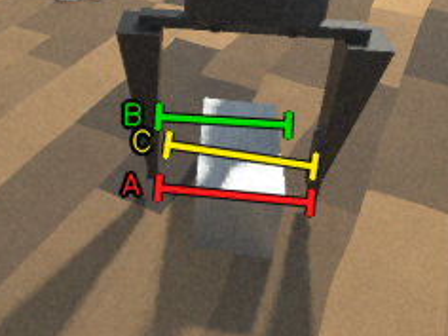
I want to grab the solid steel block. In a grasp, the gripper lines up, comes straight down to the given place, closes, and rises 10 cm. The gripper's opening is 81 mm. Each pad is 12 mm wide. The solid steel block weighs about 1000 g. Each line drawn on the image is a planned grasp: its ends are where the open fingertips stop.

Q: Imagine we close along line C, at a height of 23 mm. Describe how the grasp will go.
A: It's held firmly, and lifts cleanly.
